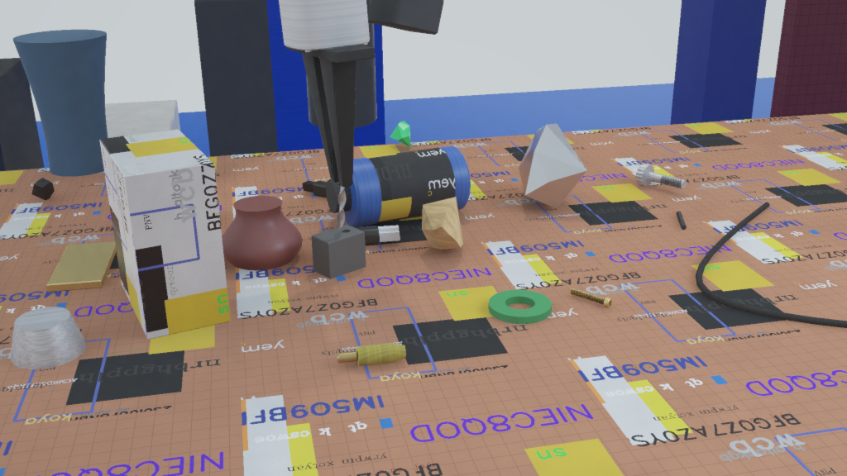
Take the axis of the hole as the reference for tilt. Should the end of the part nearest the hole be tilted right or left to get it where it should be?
right
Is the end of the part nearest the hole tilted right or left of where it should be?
left
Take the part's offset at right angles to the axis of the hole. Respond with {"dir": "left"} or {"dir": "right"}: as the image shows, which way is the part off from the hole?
{"dir": "left"}
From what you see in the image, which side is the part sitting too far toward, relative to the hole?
The left
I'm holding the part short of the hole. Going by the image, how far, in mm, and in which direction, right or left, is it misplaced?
3 mm, left
